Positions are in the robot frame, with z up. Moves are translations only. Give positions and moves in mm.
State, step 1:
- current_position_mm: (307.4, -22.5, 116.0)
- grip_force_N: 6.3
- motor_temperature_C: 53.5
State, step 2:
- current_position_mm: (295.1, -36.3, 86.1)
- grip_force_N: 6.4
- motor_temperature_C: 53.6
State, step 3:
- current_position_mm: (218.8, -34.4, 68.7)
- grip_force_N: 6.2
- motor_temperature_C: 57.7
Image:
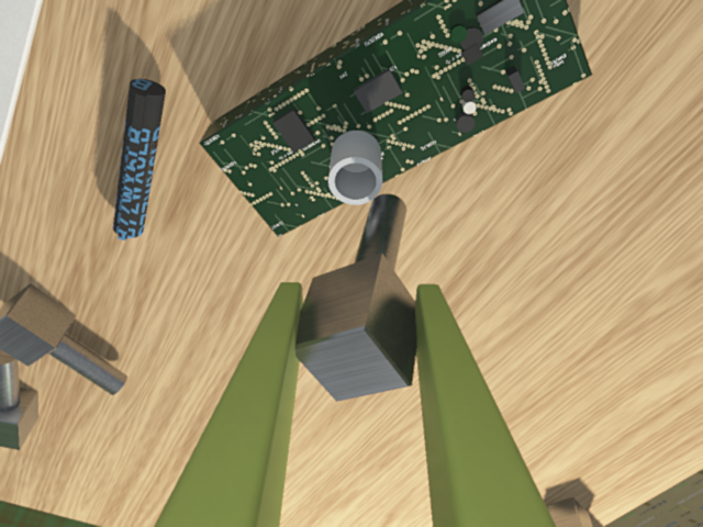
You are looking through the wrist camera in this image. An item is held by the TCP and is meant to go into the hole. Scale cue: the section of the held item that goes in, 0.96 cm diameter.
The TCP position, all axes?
(218.8, -34.4, 68.7)
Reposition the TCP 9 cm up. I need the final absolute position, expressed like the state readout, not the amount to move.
(218.8, -34.4, 158.7)
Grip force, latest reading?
6.2 N
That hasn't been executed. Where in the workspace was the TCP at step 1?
(307.4, -22.5, 116.0)
